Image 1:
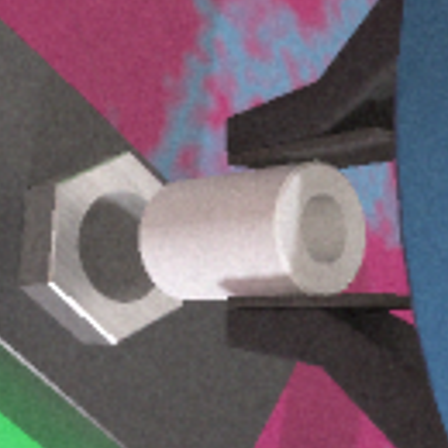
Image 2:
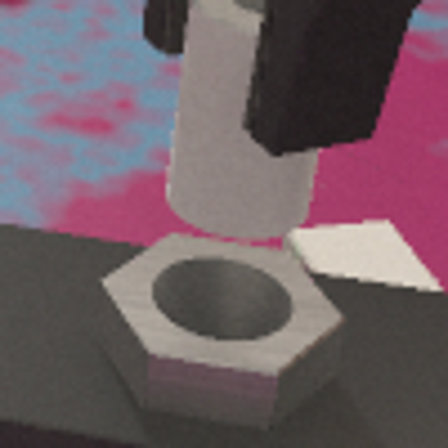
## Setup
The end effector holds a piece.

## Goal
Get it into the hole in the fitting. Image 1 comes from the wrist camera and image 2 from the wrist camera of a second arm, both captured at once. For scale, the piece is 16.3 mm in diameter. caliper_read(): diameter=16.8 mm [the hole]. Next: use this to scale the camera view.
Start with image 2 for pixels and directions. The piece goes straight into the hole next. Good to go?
Yes. It's lined up and straight, so guide it straight in.
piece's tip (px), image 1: (185, 240)
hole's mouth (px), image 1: (124, 246)
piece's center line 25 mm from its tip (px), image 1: (314, 229)
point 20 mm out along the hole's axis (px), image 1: (211, 237)
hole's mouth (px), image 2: (221, 298)
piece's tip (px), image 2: (236, 199)
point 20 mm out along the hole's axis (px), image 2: (243, 159)
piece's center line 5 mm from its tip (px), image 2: (242, 163)
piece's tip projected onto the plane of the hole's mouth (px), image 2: (221, 298)
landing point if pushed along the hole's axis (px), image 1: (124, 246)
